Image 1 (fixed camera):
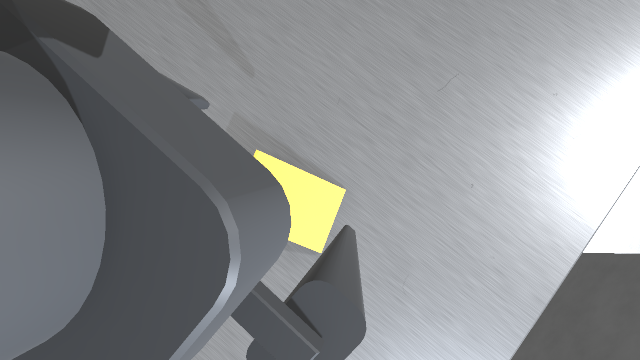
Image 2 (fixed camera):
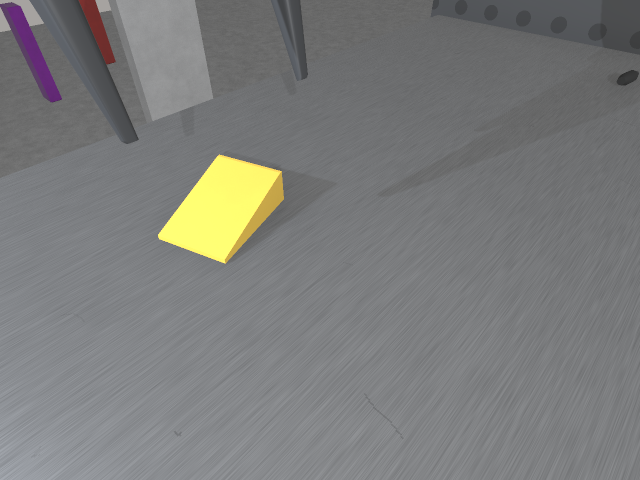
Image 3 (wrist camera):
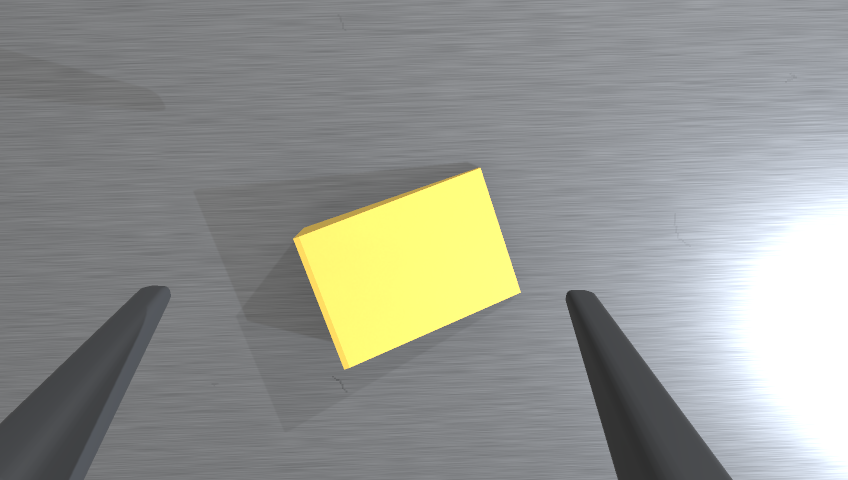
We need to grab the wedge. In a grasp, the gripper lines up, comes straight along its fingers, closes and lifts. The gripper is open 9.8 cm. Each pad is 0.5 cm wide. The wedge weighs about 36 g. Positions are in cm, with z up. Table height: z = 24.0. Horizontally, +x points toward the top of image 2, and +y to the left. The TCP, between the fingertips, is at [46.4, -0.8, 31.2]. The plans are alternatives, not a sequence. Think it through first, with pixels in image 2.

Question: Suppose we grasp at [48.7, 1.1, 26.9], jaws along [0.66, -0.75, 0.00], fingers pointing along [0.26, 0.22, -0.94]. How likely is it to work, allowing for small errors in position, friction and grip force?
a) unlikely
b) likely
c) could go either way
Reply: Open fingertips: [139, 184] and [278, 130]
Their height above the table: 2.9 cm
Way in: clear.
Between the pads: nothing. They close 0.7 cm short of it.
Answer: a

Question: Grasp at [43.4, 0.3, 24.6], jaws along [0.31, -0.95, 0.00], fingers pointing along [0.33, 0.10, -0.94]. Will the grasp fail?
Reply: Open fingertips: [127, 259] and [301, 222]
Their height above the table: 0.6 cm
Way in: clear.
The fingers overlap it by 0.3 cm from their tips.
They meet a corner or a slope.
That's too steep for friction to hold.
Answer: Yes

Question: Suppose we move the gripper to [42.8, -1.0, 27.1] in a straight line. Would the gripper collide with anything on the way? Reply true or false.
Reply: Path of the gripper's tip: [228, 106] to [233, 211]
Height above the table: 7.2 cm to 3.1 cm
Nothing is in the way.
Answer: false
